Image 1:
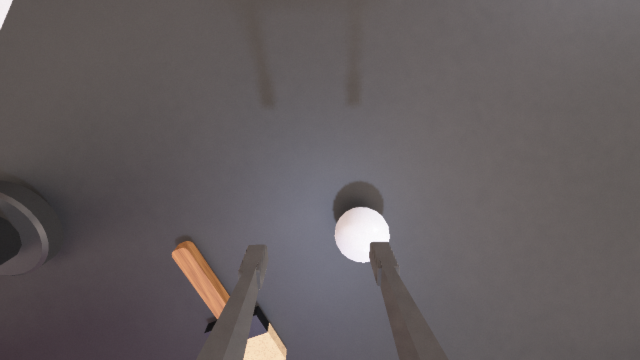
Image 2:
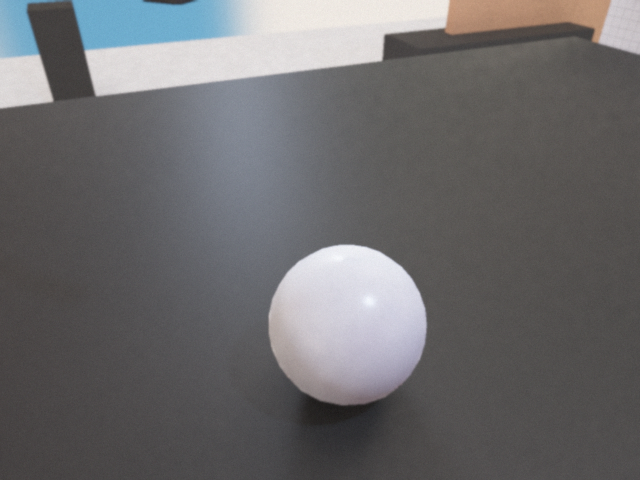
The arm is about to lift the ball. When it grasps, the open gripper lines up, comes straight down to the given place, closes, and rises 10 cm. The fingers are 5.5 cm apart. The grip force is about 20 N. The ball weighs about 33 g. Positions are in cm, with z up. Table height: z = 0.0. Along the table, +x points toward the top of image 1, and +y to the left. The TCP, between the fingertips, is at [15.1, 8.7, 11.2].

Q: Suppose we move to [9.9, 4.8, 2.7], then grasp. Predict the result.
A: It's held firmly, and lifts cleanly.

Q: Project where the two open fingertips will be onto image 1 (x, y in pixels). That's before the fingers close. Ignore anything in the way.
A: [330, 245] and [392, 244]

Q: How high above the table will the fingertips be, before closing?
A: 2.7 cm

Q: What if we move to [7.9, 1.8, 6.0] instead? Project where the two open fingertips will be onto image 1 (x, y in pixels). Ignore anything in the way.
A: [370, 291] and [438, 289]

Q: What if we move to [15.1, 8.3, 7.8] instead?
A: [282, 222] and [366, 220]
